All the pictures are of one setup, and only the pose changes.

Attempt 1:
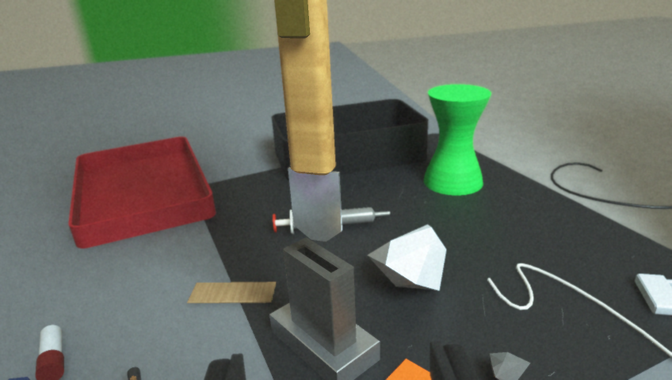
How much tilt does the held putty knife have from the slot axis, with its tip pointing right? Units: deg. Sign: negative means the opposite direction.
0

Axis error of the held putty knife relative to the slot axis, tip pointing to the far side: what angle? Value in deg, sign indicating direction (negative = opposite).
0

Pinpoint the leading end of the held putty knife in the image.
[318, 240]

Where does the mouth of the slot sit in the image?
[317, 257]

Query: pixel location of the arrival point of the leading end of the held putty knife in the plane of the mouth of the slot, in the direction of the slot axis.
[320, 263]

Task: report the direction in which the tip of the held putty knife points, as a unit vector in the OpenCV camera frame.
[0.05, 0.89, 0.46]

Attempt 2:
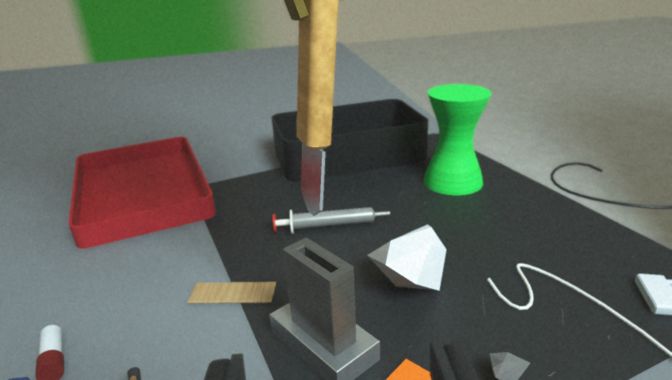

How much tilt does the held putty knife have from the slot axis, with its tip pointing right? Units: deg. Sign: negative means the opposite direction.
-6

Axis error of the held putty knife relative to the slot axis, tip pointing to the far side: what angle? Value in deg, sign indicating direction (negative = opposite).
-1

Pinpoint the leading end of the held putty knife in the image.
[310, 212]

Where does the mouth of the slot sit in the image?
[317, 257]

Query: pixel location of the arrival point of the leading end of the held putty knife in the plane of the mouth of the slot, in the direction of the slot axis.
[313, 245]

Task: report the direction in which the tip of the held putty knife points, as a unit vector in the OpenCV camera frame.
[-0.05, 0.90, 0.43]

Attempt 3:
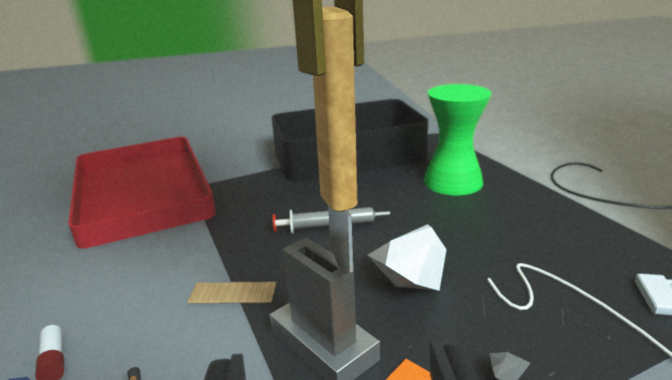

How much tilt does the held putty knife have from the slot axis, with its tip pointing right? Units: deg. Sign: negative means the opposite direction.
0

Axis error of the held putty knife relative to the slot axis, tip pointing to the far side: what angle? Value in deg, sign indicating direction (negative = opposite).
+1

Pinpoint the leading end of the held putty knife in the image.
[341, 269]

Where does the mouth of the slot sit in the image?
[317, 257]

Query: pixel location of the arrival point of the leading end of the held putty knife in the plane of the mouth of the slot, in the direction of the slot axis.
[341, 273]

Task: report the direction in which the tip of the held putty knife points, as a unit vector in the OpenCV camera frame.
[0.04, 0.88, 0.48]

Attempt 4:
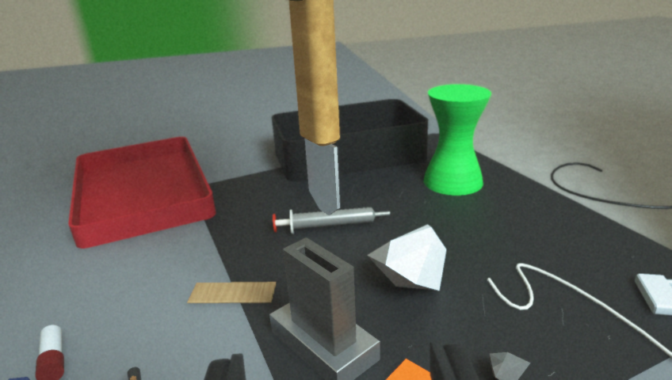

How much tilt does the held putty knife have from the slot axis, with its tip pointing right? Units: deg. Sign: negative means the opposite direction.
0

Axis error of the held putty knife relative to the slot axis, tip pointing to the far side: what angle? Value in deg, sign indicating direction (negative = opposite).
0

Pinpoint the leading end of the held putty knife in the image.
[324, 212]

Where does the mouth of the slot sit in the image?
[317, 257]

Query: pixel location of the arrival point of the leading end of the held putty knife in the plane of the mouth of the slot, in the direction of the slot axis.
[327, 257]

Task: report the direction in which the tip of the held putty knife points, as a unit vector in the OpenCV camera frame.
[0.05, 0.89, 0.46]

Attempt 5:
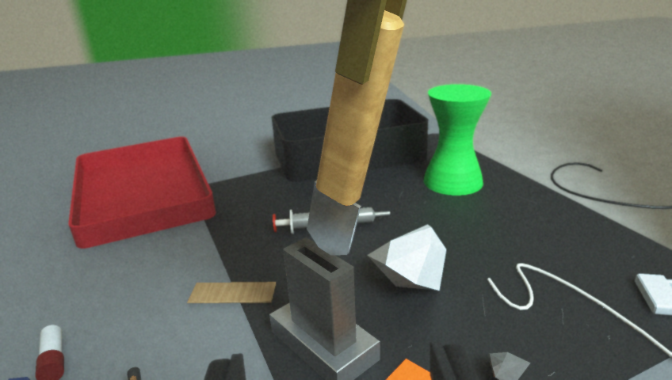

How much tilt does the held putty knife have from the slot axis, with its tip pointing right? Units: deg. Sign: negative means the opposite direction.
-11

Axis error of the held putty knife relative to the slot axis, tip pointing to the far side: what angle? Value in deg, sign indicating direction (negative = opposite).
+14

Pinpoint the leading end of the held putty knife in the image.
[325, 250]

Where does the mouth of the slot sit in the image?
[317, 257]

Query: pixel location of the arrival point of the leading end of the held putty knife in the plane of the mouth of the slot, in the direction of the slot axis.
[326, 264]

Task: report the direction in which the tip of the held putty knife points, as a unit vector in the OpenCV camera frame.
[-0.16, 0.75, 0.64]
